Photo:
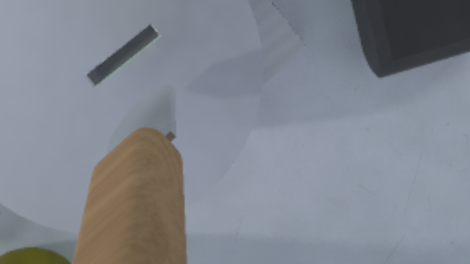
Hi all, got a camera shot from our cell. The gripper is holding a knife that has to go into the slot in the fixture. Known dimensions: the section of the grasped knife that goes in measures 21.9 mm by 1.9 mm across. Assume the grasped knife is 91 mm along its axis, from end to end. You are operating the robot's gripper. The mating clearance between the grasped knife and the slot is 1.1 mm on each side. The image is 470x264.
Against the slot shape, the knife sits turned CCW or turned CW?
CCW
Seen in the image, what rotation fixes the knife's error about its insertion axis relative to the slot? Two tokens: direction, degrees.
clockwise 3.8
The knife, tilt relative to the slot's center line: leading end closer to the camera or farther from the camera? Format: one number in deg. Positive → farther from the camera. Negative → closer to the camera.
-0.8
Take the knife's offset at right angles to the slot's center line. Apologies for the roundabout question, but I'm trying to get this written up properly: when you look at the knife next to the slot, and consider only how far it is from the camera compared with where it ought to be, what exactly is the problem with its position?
It's too far from the camera
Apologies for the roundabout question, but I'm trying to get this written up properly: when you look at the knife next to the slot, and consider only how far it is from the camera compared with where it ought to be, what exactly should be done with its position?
Move it closer to the camera
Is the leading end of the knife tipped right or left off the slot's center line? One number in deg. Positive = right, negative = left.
0.6
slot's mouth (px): (122, 55)
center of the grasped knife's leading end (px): (143, 99)
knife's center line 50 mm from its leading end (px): (132, 225)
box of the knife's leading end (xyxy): [128, 85, 158, 113]
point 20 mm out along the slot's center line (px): (117, 86)
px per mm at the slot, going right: 3.4
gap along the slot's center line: 8.9 mm
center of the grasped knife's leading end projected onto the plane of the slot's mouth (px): (144, 85)
